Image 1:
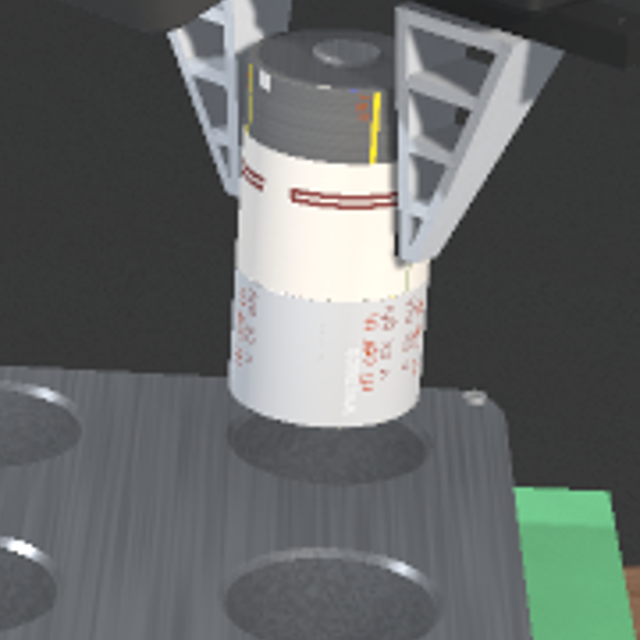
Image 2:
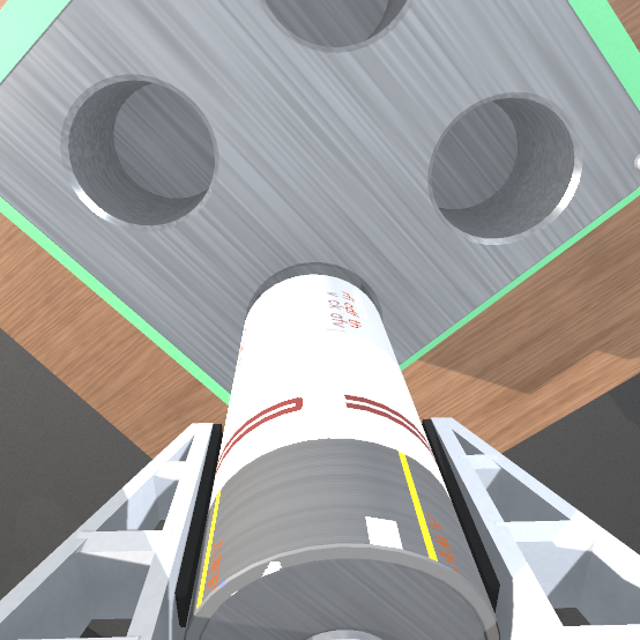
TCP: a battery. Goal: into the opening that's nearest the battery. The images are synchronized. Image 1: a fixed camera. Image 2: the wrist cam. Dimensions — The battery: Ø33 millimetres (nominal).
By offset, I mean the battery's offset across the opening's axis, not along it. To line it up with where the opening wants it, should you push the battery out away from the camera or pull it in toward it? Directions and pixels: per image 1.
Push out
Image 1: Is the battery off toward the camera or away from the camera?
toward the camera
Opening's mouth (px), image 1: [329, 439]
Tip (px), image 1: [324, 389]
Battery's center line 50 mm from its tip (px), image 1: [342, 119]
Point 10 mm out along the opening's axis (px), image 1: [333, 387]
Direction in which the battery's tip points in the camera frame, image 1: [-0.09, 0.93, 0.35]
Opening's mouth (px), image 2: [314, 326]
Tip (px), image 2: [313, 337]
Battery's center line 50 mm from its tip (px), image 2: [332, 554]
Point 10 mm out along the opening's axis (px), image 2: [316, 348]
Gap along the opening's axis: 10.9 mm
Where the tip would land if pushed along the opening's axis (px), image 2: [311, 314]
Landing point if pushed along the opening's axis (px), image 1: [320, 446]
